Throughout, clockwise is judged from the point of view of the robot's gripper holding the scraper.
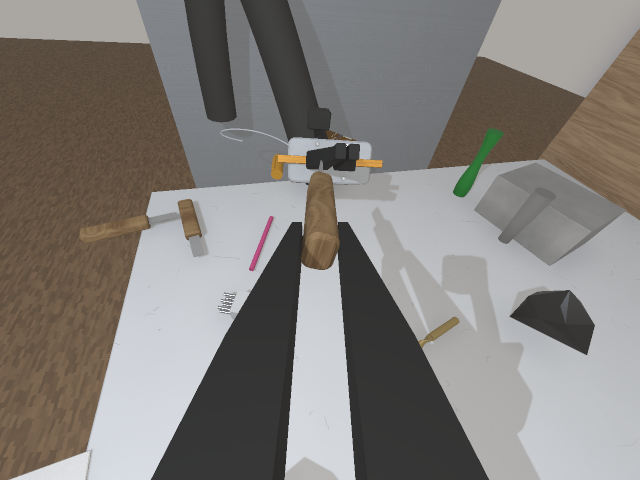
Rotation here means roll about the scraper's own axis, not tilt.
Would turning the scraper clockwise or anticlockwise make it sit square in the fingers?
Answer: anticlockwise
